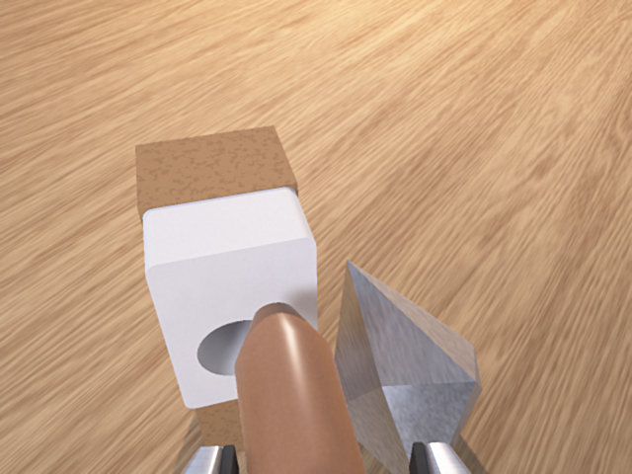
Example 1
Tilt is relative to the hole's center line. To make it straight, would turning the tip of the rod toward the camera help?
No
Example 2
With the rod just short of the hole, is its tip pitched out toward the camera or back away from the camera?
Out toward the camera
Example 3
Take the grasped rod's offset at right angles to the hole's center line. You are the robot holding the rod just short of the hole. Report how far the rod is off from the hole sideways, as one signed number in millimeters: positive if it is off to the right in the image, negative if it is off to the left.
+8.2 mm
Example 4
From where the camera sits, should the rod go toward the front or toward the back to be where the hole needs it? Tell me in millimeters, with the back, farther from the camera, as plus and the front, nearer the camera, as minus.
+16.2 mm
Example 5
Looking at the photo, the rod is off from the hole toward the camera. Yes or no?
Yes
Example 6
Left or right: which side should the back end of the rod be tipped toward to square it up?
Right
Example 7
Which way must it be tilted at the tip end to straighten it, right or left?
left
